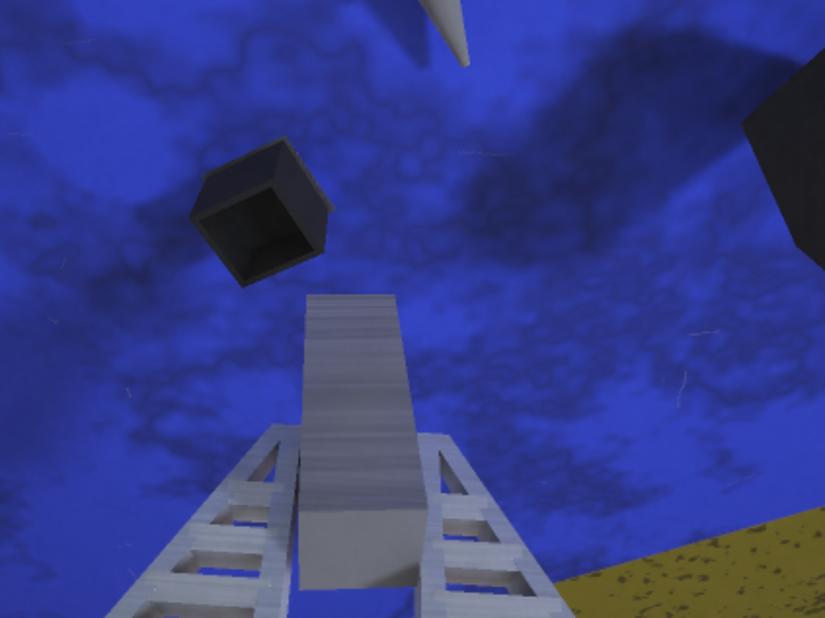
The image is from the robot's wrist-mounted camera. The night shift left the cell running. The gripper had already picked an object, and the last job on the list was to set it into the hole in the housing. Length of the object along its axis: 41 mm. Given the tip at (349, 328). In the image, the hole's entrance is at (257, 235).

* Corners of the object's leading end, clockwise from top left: (306, 294), (394, 294), (389, 360), (306, 361)
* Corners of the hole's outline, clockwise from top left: (198, 220), (271, 186), (314, 250), (244, 280)
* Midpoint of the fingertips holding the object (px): (359, 436)
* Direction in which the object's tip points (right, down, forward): [-0.05, -0.45, 0.89]
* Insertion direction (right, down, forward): [0.01, -0.47, 0.88]
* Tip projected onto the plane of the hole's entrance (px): (351, 251)
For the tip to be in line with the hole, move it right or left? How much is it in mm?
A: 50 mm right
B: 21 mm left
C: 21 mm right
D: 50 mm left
B
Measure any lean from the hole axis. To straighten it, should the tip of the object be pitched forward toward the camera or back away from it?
The tip should be pitched forward toward the camera.
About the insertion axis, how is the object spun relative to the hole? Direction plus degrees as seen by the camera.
CW 30°
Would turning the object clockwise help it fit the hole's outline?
No.
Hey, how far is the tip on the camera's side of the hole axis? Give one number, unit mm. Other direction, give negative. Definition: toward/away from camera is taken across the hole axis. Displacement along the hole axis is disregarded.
-1
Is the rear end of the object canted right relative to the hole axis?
Yes
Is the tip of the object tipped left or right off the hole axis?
Left
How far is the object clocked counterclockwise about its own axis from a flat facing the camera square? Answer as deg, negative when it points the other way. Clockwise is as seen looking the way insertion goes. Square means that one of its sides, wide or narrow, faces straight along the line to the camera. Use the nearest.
-4
